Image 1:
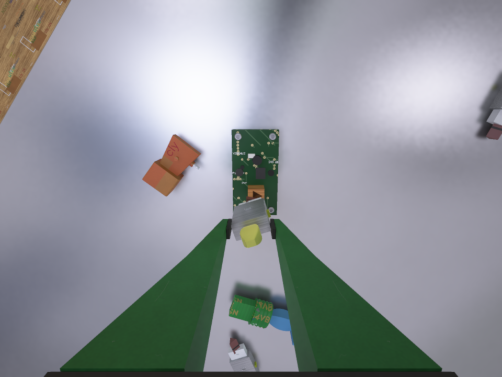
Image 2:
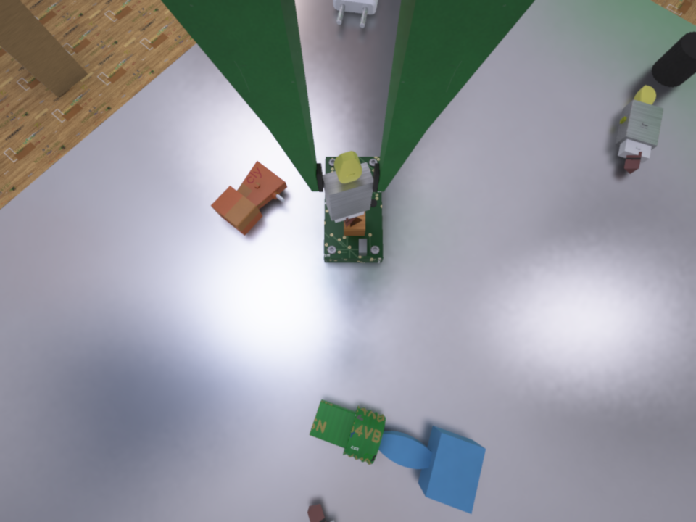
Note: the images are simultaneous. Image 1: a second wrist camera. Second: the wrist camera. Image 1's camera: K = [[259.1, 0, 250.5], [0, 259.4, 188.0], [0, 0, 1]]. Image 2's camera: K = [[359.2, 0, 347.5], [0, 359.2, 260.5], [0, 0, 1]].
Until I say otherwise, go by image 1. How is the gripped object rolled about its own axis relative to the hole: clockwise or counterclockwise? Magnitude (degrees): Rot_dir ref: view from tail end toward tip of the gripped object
counterclockwise, 18°

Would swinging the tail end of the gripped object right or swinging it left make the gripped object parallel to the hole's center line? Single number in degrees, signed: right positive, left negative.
0

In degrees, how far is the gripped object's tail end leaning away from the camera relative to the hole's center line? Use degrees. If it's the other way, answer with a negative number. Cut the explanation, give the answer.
0

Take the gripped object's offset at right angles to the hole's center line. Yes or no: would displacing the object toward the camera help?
Yes

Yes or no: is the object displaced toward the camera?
No
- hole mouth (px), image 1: (256, 196)
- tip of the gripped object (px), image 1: (251, 199)
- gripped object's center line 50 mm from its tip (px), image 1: (251, 224)
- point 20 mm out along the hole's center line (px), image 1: (256, 204)
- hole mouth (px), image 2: (354, 220)
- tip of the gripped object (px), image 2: (348, 220)
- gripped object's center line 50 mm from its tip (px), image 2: (348, 183)
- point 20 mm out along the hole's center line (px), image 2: (355, 207)
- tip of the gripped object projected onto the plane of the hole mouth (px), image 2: (348, 222)
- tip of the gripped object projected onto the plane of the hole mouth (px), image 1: (251, 198)

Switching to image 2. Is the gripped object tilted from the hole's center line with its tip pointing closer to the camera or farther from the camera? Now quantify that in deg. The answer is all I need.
0°
